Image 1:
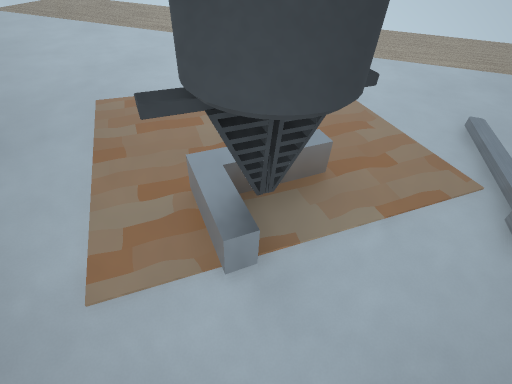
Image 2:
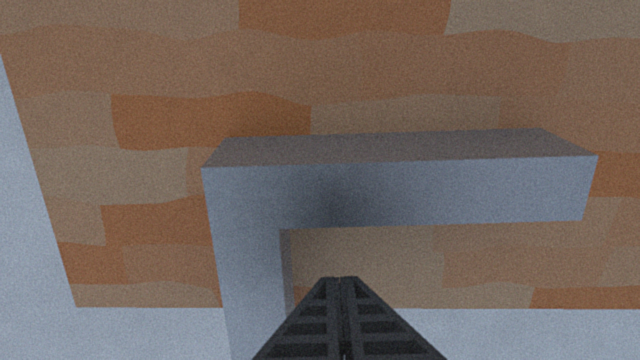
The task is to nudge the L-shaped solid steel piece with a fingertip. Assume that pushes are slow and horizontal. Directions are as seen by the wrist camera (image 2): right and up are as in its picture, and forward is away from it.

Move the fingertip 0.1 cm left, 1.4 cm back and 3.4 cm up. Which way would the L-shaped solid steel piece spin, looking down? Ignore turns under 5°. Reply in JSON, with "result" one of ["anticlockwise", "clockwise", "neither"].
{"result": "neither"}

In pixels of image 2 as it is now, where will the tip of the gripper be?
(338, 170)

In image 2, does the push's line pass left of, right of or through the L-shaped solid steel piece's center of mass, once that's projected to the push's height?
Through it
